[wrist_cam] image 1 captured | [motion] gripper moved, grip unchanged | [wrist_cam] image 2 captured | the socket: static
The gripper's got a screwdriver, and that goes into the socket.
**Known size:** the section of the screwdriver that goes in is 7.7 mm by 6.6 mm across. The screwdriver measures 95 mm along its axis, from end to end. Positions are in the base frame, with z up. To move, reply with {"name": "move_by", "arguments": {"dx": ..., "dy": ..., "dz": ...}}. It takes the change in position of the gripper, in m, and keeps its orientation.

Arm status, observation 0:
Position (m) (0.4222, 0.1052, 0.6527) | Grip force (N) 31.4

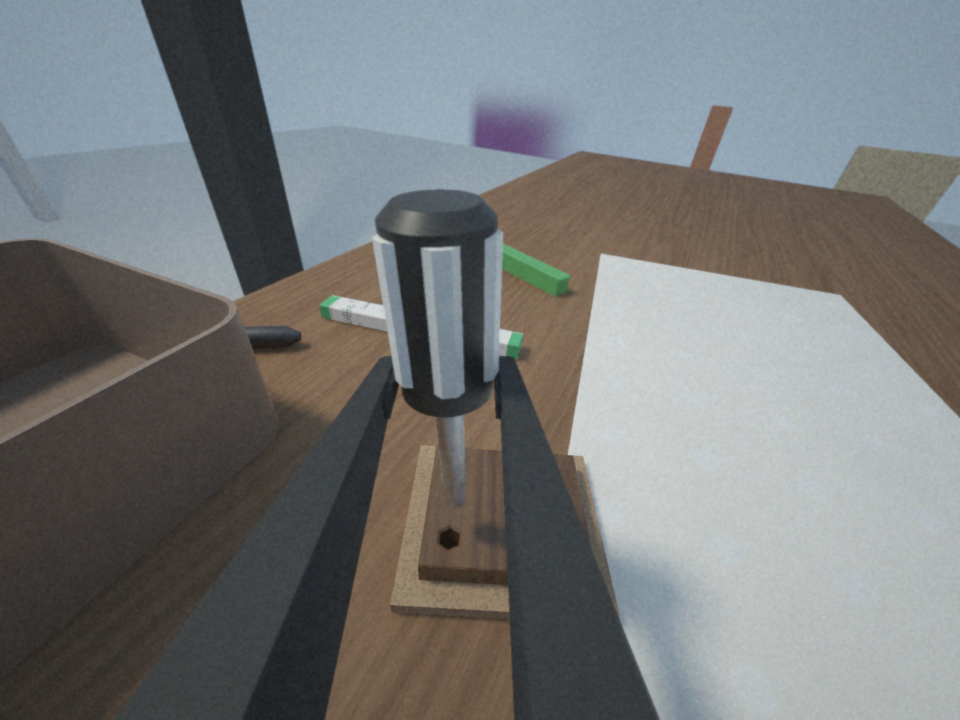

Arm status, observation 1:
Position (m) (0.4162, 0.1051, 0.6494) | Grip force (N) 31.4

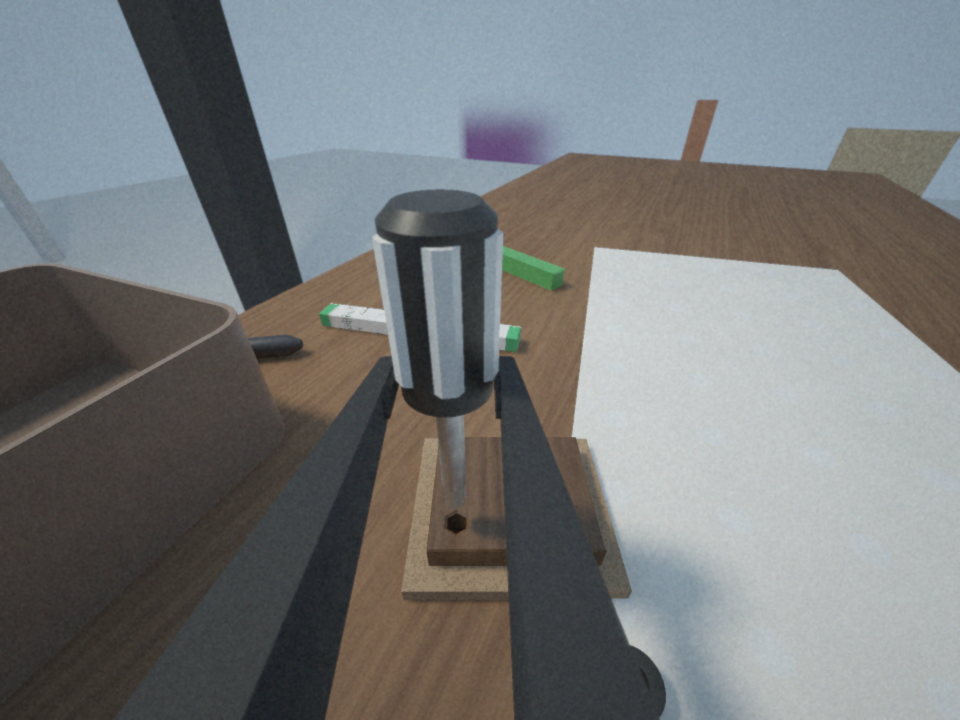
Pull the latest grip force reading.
31.4 N

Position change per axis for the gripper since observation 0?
(-0.0060, -0.0001, -0.0033)

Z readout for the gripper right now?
0.6494 m

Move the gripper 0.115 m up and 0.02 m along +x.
{"name": "move_by", "arguments": {"dx": 0.0200, "dy": 0.0000, "dz": 0.1150}}
